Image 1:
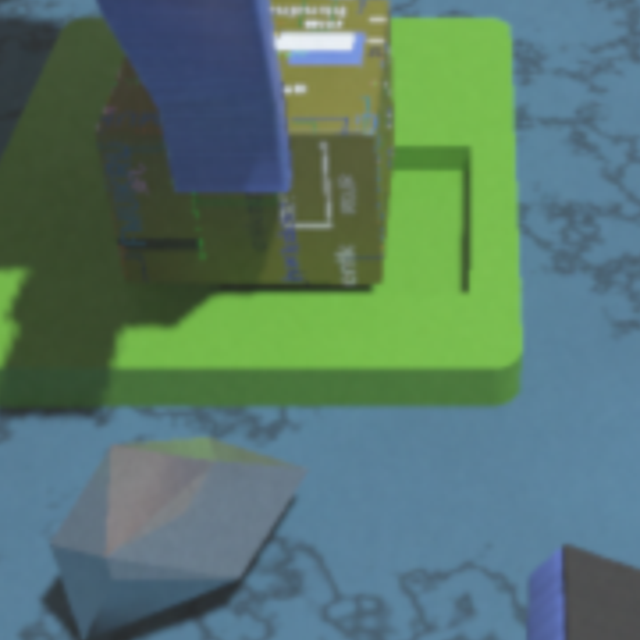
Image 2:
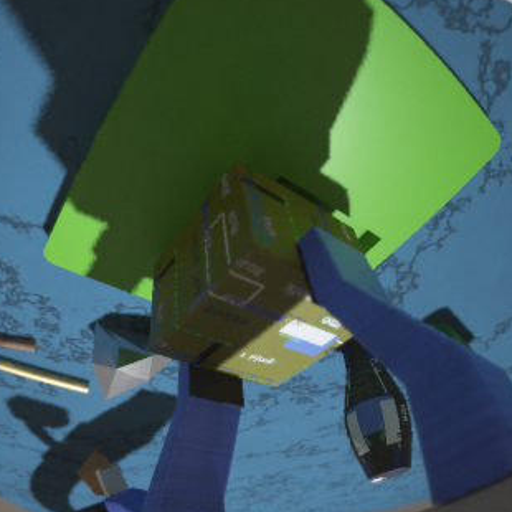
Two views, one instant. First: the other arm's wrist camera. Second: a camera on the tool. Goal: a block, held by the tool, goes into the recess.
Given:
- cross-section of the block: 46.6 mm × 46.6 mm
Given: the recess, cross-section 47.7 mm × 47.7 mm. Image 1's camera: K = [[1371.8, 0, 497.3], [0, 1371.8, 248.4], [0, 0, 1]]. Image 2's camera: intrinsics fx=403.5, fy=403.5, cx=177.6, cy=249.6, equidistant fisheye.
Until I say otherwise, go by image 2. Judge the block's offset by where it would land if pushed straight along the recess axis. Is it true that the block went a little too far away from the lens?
No

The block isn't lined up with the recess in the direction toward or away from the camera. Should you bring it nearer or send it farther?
Farther

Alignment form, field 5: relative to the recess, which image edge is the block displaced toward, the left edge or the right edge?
Left edge
